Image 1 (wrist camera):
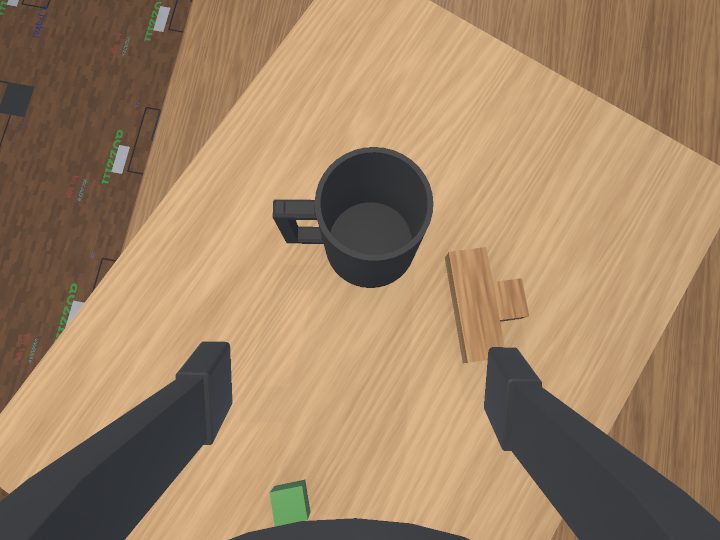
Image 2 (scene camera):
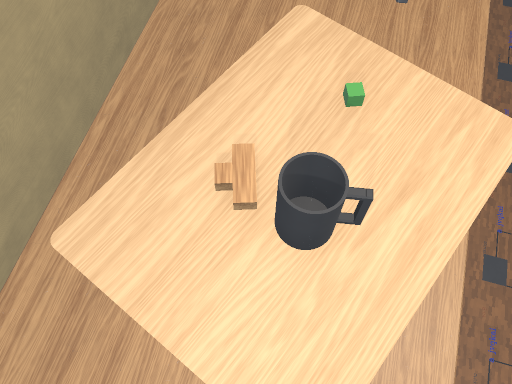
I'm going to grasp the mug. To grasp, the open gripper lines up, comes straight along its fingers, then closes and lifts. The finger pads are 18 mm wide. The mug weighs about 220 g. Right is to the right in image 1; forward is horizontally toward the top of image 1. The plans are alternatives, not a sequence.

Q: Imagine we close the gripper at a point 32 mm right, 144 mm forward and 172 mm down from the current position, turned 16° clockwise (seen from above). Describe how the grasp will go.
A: It slips out as the fingers close.

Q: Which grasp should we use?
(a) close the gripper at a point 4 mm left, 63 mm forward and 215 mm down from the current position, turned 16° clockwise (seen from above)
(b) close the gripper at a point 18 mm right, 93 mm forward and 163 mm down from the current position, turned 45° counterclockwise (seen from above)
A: (b)

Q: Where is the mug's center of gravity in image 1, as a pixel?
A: [362, 227]

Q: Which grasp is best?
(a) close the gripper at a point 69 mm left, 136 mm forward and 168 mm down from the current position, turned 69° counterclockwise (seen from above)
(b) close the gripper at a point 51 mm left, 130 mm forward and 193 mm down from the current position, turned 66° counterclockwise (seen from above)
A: (b)

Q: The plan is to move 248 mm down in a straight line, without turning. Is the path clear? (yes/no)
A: no

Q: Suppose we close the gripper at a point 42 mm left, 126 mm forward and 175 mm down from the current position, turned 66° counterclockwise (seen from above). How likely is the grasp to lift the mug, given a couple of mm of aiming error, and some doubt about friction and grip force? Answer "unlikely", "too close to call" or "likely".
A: likely

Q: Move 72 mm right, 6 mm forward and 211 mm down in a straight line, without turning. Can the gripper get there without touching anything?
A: Yes

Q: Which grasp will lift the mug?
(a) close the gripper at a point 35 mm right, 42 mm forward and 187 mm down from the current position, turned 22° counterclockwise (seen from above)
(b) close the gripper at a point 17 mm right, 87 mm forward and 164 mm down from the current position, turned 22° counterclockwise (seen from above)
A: (b)

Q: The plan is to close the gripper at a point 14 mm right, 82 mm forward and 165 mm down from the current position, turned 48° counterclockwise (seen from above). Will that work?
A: No

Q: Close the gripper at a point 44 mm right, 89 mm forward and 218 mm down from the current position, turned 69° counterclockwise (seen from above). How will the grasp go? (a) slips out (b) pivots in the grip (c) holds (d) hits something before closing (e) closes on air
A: a

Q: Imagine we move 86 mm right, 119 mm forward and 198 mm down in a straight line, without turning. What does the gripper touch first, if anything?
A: The mug

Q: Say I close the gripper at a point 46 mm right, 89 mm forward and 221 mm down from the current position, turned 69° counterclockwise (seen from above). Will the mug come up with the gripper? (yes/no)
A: no
